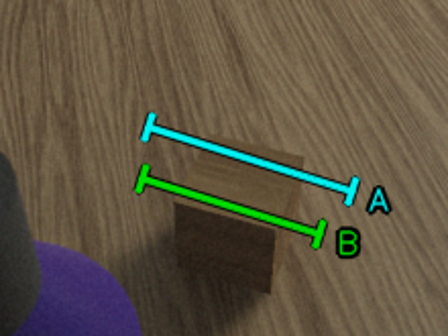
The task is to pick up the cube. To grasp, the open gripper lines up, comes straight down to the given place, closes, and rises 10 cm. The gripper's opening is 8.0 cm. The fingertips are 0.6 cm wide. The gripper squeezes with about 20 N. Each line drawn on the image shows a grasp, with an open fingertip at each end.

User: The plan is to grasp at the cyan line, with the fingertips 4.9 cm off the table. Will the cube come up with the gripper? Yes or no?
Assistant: No
